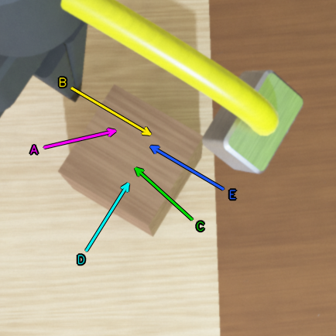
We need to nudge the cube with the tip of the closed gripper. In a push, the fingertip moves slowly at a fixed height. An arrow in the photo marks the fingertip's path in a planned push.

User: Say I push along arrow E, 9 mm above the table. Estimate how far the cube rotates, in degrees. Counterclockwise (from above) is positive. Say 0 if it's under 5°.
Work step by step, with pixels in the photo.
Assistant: The push goes from [222, 188] to [151, 146].
In the photo, it goes mostly left.
The center of mass is at [134, 164]. Projected to the push's height, it's at [136, 170].
The push's line passes above the center of mass.
Pushing left, above the center of mass, turns it counterclockwise.
Answer: 24
